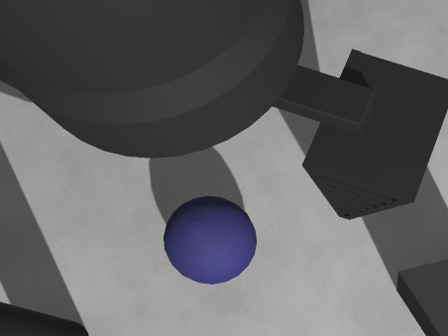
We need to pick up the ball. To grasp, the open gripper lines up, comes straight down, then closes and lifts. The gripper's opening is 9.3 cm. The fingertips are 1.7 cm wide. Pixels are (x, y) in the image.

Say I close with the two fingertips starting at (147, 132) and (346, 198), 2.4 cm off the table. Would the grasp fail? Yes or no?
Yes
